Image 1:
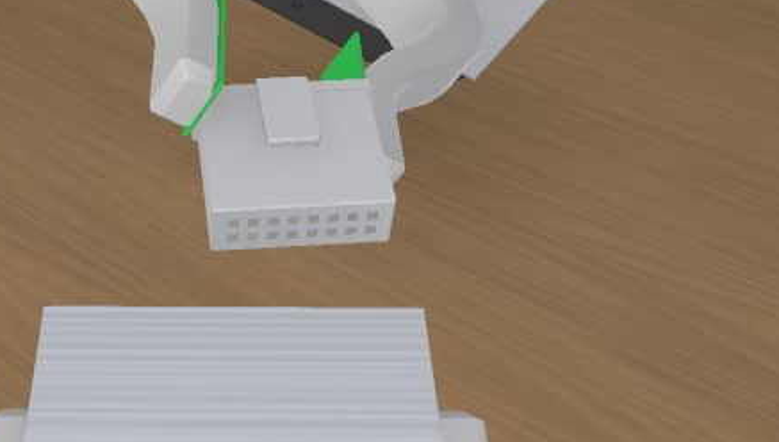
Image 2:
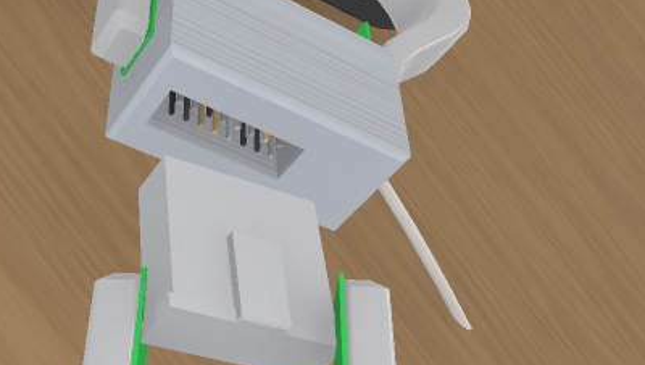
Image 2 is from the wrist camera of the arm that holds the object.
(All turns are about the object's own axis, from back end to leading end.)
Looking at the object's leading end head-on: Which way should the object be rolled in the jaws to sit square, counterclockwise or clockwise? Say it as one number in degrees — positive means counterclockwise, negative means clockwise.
-30
